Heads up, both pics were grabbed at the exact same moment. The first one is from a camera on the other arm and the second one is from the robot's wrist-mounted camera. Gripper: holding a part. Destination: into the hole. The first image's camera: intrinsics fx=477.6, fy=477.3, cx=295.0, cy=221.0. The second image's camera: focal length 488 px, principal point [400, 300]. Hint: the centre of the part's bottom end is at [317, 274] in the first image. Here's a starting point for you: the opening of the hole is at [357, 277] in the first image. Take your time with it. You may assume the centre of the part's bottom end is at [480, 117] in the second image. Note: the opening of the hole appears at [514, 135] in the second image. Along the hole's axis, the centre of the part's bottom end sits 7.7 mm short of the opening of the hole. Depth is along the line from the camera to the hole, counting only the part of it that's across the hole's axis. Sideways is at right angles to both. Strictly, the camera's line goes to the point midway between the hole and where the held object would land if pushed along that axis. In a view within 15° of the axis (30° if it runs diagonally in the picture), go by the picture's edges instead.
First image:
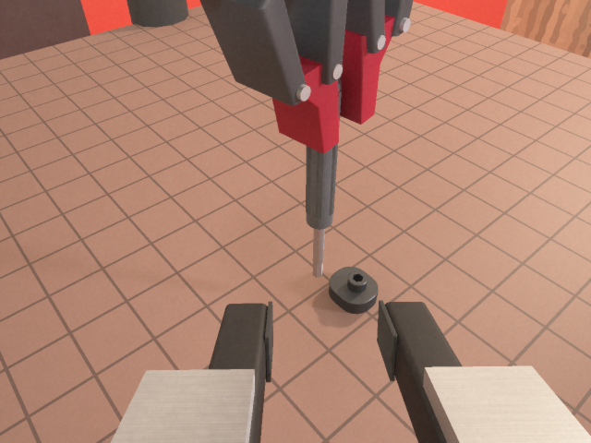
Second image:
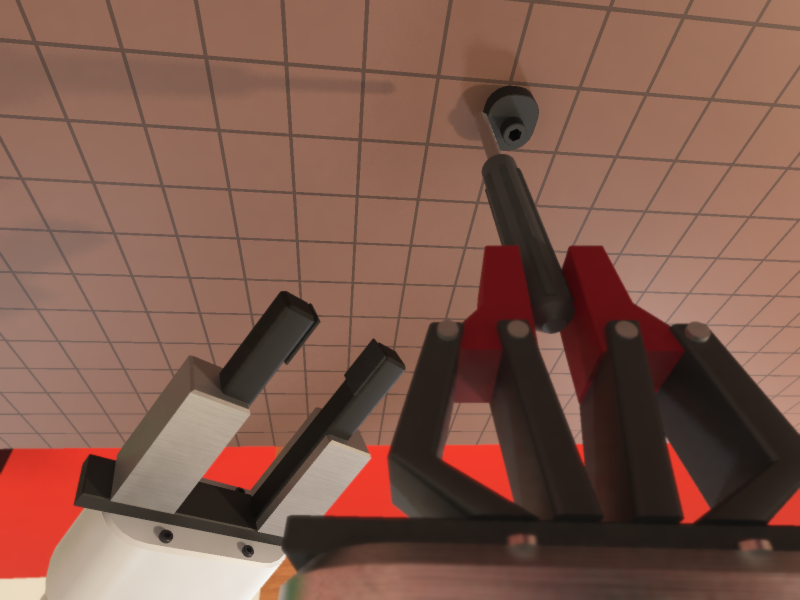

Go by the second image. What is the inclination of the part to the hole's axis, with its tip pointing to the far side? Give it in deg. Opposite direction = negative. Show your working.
If it were straight, the part would be seen about 30° from end-on
It's seen about 30° from end-on
Its tail end leans 30 - 30 = 0°
=> 0

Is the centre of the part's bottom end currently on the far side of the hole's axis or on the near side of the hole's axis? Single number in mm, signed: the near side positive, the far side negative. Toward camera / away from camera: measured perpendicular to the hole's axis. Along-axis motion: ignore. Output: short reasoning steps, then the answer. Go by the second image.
The second image: tip at [480, 117], hole at [514, 135]
The first image: tip at [317, 274], hole at [357, 277]
Let g be the gap along the axis, d the offset away from the second image's camera, and s the offset to the right in the second image
s ≈ -10.0 mm
In the second image it looks -12.4 mm out along the axis: 0.54 g + 0.84 d + 0.03 s = -12.4
In the first image it looks -1.1 mm out along the axis: 0.66 g - 0.07 d + 0.75 s = -1.1
Solving: g = 7.6 mm, d = -19.3 mm
=> 19.3
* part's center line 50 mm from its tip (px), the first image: [320, 198]
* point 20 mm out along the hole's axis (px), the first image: [361, 251]
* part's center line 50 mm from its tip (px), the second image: [506, 191]
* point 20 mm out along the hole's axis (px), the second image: [525, 160]
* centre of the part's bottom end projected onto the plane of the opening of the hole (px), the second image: [477, 107]
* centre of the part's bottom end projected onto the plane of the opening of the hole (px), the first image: [317, 284]

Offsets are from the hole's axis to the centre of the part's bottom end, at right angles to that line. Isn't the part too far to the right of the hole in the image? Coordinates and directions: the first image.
No
